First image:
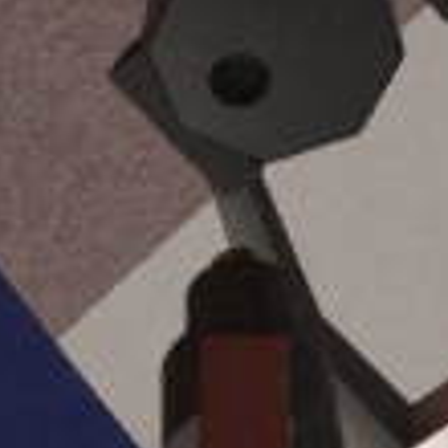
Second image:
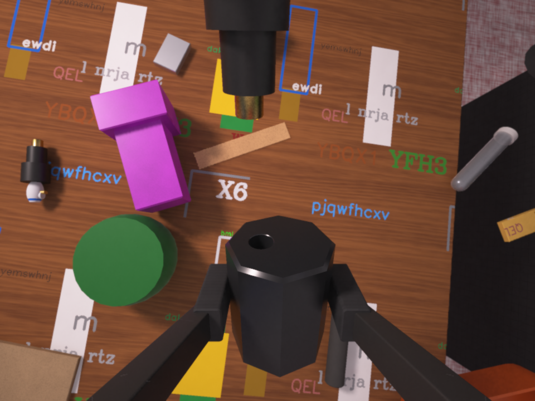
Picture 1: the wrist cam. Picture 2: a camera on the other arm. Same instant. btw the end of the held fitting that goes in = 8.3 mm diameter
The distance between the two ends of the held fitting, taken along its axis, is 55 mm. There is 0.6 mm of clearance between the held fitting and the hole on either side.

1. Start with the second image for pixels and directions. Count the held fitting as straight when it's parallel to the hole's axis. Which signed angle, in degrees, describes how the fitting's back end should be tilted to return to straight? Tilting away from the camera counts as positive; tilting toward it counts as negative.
+3°
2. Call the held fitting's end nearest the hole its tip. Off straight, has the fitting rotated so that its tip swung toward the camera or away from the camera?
Away from the camera
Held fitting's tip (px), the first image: (238, 271)
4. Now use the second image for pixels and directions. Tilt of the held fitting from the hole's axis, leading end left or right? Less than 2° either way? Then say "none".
none
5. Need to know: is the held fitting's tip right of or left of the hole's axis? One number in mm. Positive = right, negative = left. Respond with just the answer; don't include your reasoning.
-3.1
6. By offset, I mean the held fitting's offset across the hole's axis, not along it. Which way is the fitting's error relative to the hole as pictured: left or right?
Left
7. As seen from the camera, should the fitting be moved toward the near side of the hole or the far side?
far
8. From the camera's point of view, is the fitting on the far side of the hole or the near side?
The near side
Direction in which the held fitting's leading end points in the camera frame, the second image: [-0.01, 0.86, 0.52]
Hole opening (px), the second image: (261, 241)
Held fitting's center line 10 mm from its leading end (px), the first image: (242, 317)
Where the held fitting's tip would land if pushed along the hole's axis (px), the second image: (253, 246)
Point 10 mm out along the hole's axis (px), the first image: (238, 110)
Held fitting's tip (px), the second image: (249, 116)
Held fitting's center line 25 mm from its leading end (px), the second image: (247, 14)
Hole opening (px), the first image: (239, 80)
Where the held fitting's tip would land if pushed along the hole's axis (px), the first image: (239, 104)
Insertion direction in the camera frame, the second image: [0.00, 0.89, 0.46]
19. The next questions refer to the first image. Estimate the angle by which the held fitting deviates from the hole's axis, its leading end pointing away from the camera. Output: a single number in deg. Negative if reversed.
-2
